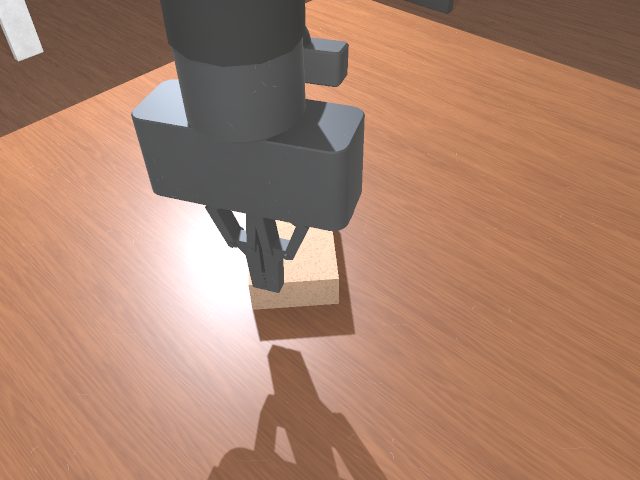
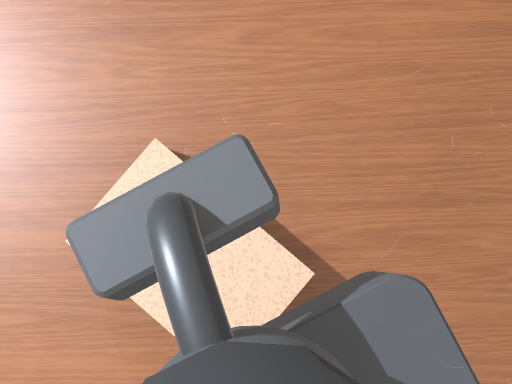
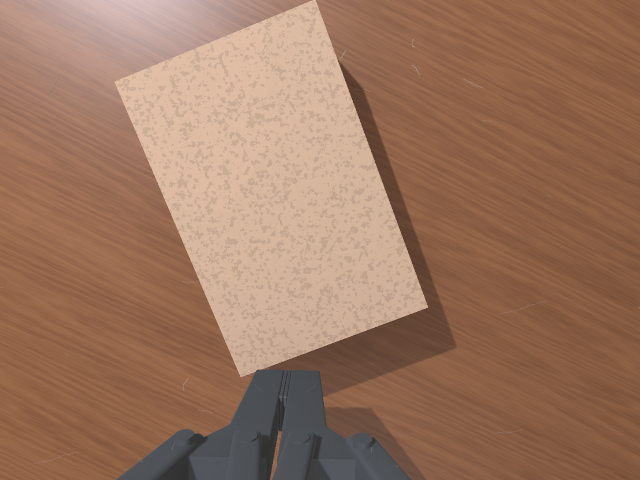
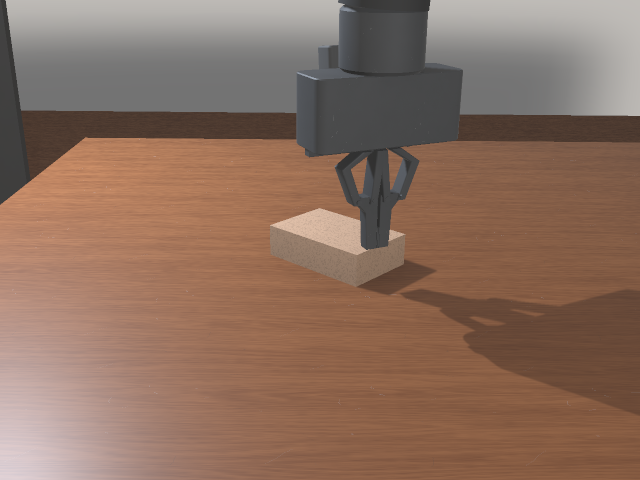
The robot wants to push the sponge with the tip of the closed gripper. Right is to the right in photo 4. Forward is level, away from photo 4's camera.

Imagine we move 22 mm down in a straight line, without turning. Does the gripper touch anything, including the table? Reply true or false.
true
